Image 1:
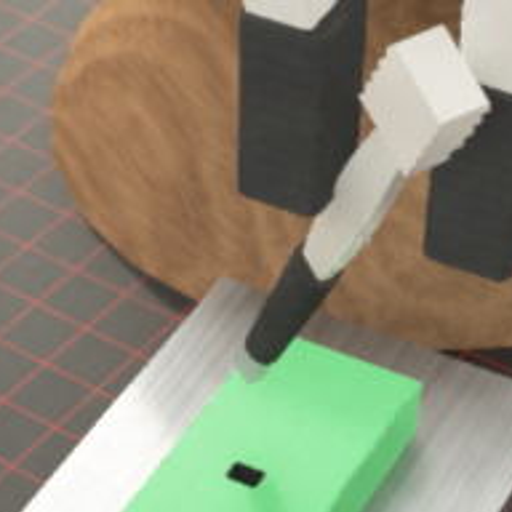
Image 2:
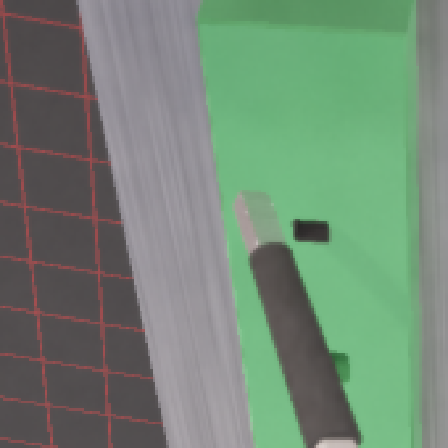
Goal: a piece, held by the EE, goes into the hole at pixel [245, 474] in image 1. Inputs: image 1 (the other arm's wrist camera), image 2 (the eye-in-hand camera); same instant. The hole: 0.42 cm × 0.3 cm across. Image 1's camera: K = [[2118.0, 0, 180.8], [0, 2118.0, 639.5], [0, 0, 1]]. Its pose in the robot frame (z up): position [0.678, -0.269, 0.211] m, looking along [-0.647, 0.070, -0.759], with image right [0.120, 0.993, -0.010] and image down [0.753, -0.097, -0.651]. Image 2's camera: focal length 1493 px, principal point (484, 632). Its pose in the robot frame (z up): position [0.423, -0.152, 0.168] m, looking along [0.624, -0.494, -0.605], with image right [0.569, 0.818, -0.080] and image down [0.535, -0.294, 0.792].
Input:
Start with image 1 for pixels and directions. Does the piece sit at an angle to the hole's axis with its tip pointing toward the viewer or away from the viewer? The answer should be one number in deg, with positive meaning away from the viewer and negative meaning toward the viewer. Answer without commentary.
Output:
26
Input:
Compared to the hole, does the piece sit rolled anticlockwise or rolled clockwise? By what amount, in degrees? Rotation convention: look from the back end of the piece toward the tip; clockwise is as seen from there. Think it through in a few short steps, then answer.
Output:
Across its tip, its midline runs from (241, 359) to (253, 381)
Matched to the hole, that would run from (237, 363) to (258, 377)
So it's rolled about 29° clockwise
So: 29 degrees clockwise
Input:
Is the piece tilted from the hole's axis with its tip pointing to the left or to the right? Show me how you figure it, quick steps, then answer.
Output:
Tip at (247, 370)
50 mm back along its center line: (366, 189)
If it were straight, that would be at (254, 16)
The difference has a component of 112.4 px to the right
At about 9.69 px/mm, that's 112.4 / 9.69 = 11.6 mm
Its back end leans asin(11.6 / 50) = 13° that way, so its tip points to the left
So: Left
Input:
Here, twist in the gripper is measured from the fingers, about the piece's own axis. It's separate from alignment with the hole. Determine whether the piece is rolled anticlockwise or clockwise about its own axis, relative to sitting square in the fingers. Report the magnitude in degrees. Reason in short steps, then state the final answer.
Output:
Across its tip, its midline runs from (241, 359) to (253, 381)
Square in the fingers, that would run from (237, 364) to (258, 376)
So it's rolled about 32° clockwise
So: 32 degrees clockwise
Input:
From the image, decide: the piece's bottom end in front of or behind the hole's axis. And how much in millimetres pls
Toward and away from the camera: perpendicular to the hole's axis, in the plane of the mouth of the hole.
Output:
10.9 mm behind
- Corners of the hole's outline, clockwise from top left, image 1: (236, 461), (266, 473), (254, 488), (224, 476)
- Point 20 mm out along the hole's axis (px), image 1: (247, 351)
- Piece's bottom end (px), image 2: (250, 197)
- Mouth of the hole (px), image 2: (311, 231)
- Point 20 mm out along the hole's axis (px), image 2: (283, 347)
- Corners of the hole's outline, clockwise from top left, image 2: (292, 219), (328, 222), (330, 243), (294, 240)
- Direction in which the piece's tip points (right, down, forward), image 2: [-0.32, -0.89, 0.33]
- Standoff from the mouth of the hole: 7.2 mm
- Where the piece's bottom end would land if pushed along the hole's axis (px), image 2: (261, 157)
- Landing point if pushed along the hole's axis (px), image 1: (247, 413)
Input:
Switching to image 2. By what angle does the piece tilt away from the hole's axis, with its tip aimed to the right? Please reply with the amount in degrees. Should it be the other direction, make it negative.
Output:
-27
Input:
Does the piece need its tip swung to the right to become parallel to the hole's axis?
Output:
Yes
